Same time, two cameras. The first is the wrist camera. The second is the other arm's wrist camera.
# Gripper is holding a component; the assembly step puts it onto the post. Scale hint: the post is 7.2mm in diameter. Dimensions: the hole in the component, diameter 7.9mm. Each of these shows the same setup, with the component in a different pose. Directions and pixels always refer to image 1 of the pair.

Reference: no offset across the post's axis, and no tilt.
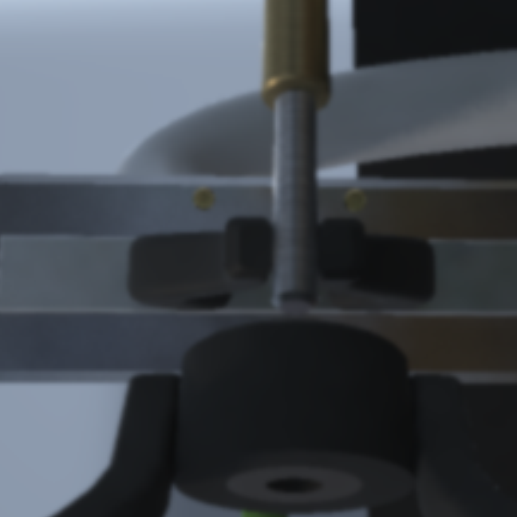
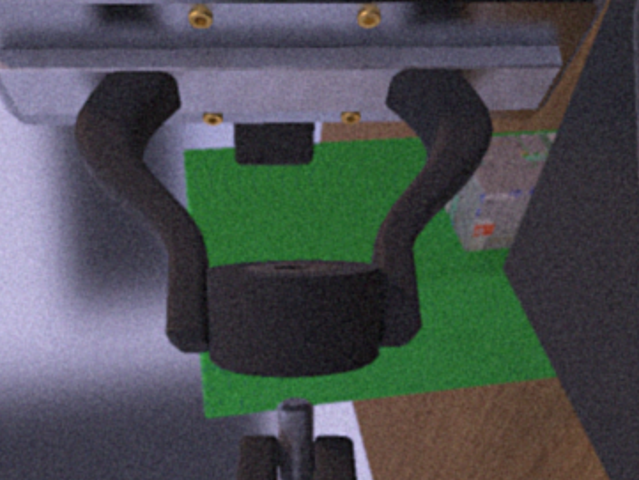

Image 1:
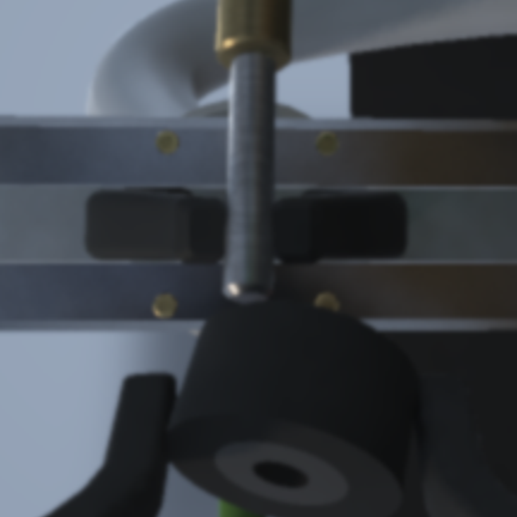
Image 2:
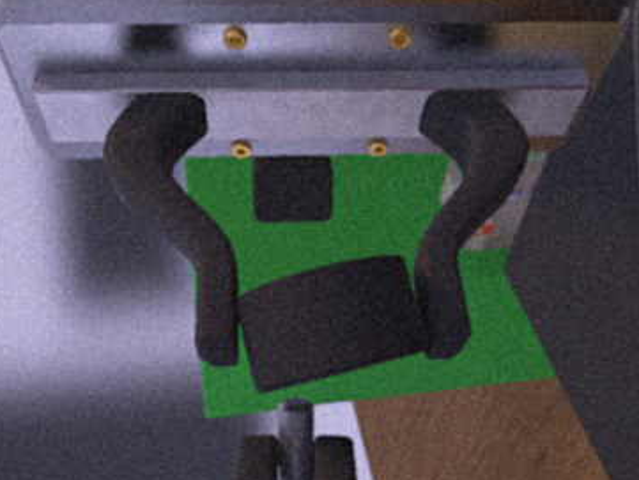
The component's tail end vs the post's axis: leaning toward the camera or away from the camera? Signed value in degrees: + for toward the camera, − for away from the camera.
16.2

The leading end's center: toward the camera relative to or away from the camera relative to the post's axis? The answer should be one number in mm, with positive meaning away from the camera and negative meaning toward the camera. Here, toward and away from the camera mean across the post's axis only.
7.4

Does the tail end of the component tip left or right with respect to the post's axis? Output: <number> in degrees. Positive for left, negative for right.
12.6
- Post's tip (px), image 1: (248, 297)
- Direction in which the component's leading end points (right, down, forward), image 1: [0.21, -0.73, 0.65]

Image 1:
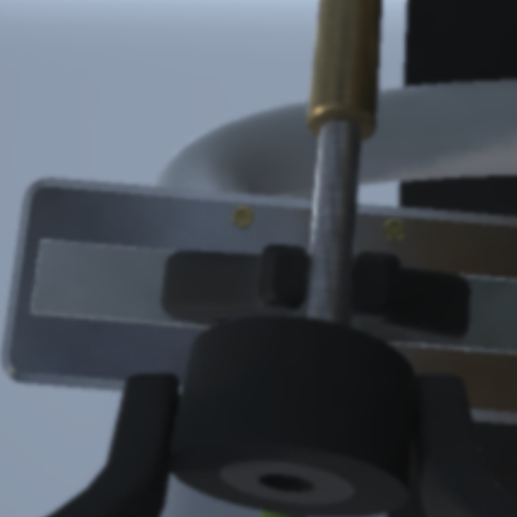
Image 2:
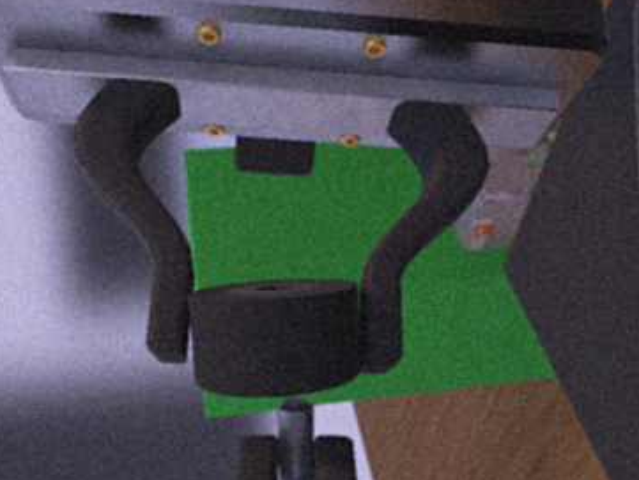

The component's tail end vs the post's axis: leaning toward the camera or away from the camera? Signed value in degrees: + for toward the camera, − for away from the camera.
1.1

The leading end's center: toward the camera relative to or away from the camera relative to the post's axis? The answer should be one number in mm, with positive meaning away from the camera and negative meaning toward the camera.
-2.0

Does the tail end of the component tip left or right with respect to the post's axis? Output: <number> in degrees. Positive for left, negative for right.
2.4
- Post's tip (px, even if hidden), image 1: (325, 340)
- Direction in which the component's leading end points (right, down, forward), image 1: [0.13, -0.81, 0.57]

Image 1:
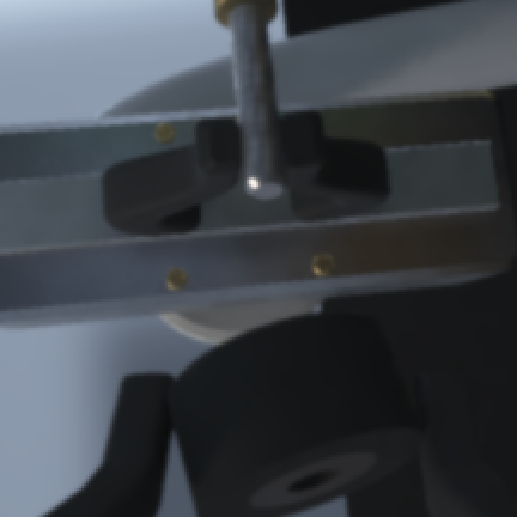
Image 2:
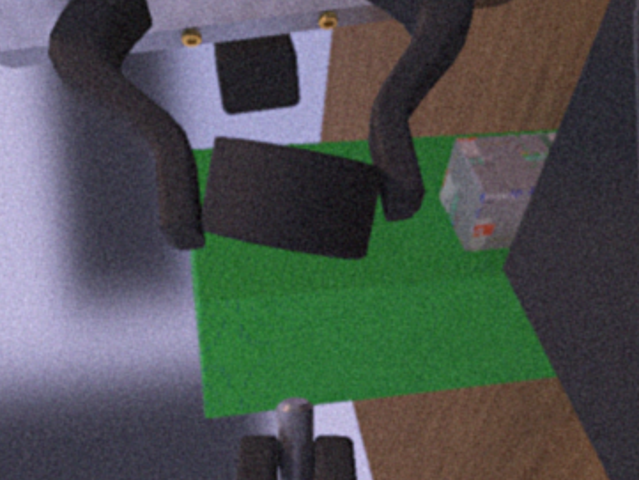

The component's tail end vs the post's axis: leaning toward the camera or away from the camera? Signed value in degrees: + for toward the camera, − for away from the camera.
-0.7

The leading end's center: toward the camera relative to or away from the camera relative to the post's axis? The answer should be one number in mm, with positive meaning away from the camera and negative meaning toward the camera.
-2.3

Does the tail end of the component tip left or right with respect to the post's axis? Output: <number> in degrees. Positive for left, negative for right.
-11.6
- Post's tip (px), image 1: (267, 191)
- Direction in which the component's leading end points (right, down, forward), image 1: [-0.32, -0.80, 0.51]
